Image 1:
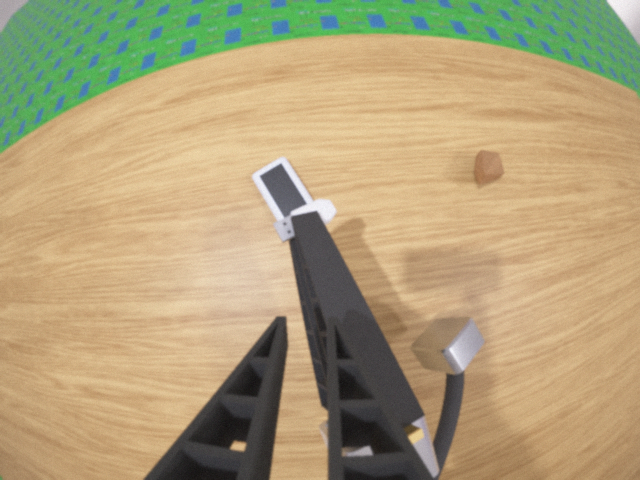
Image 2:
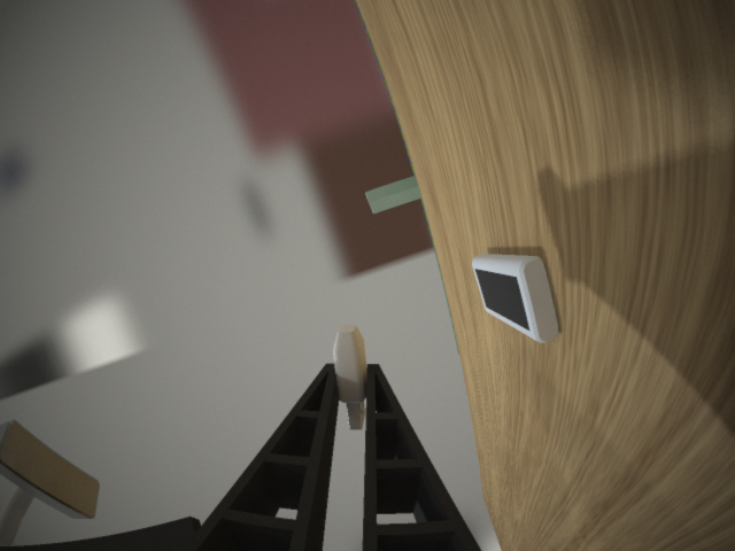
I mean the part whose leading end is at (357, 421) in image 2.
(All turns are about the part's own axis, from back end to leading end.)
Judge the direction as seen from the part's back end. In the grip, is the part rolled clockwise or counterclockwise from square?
Clockwise
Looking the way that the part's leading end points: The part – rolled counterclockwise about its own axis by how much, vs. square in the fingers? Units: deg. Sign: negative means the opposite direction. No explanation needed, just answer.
-5
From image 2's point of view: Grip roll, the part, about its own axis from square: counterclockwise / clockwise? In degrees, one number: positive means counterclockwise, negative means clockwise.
-5
